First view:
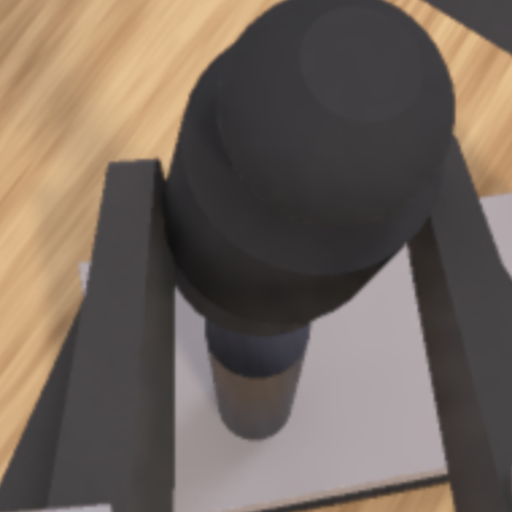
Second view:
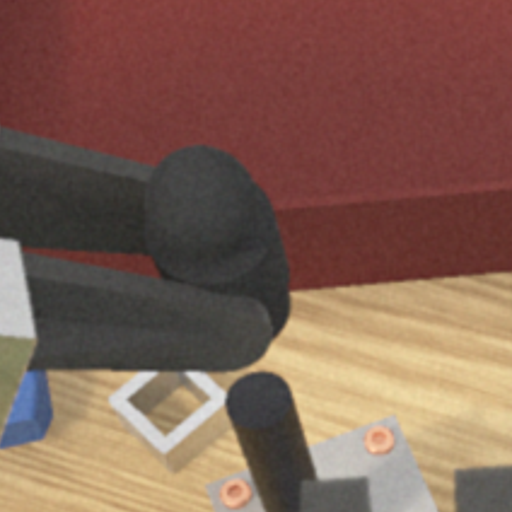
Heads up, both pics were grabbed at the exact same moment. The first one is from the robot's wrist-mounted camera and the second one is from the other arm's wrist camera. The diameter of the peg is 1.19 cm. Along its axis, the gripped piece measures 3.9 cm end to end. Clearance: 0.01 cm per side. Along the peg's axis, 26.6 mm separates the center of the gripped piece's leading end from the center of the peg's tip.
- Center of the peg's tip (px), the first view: (257, 325)
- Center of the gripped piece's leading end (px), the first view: (258, 245)
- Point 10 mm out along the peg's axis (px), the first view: (258, 305)
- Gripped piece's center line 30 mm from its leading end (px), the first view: (330, 118)
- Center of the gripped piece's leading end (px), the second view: (238, 306)
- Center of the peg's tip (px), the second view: (258, 399)
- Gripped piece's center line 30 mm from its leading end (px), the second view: (203, 207)
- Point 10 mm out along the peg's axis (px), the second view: (247, 367)
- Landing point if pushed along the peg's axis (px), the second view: (268, 397)
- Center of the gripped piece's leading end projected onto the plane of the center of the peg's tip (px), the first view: (256, 310)

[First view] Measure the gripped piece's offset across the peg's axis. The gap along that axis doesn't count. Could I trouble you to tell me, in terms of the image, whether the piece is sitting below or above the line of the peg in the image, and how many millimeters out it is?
Above, 1.7 mm

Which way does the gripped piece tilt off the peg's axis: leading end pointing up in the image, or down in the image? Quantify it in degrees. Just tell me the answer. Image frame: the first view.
Down, 1 deg

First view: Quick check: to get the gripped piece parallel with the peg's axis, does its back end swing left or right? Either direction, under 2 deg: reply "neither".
Left
